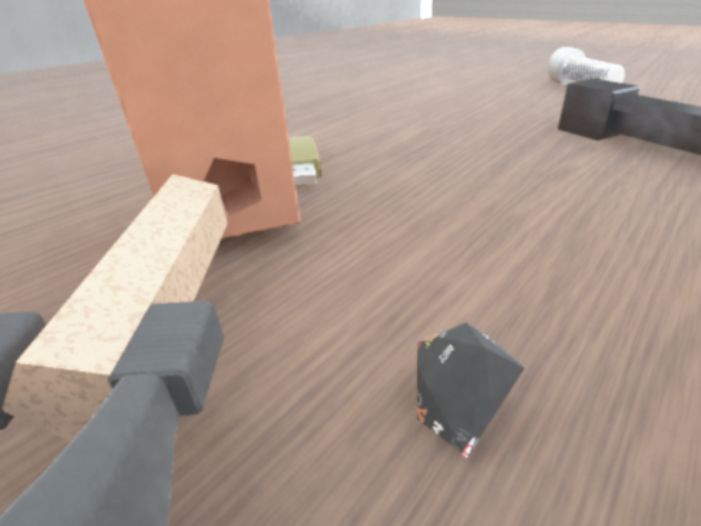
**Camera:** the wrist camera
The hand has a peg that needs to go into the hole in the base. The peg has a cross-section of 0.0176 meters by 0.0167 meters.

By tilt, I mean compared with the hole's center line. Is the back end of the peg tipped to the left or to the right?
left
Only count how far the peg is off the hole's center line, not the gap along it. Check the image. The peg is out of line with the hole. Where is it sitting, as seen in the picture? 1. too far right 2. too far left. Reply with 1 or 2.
2
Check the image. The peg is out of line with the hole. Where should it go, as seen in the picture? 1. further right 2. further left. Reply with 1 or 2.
1
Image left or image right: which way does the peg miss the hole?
Image left
